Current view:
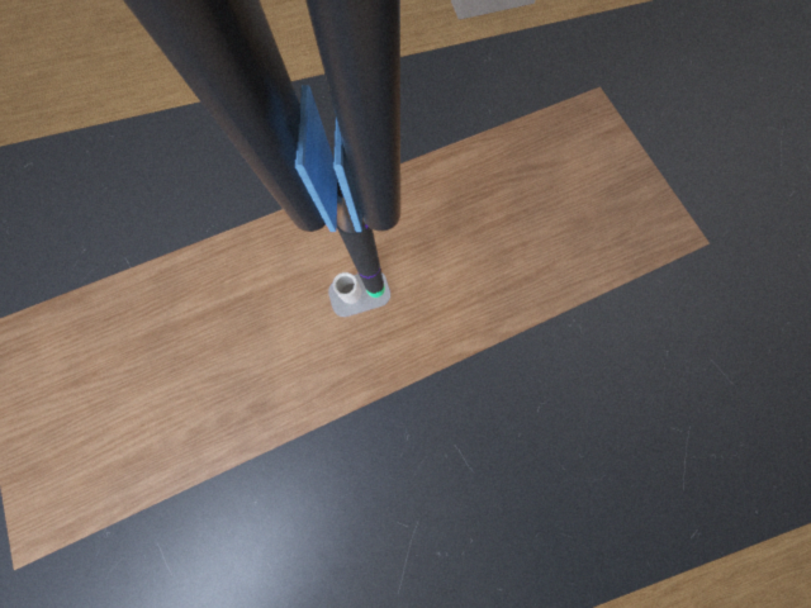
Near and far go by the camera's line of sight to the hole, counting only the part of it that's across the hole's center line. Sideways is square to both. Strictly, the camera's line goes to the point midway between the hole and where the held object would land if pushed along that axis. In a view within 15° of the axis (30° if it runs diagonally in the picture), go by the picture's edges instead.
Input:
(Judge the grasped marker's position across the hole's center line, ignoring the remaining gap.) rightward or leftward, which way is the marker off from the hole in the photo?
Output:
rightward
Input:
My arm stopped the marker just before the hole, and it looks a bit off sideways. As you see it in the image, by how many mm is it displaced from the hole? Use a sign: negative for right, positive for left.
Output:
-20 mm
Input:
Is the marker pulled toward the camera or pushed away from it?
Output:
pulled
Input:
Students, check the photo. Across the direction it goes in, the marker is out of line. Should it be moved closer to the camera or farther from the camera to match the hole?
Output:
Farther
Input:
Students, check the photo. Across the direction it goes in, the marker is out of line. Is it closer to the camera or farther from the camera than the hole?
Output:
Closer
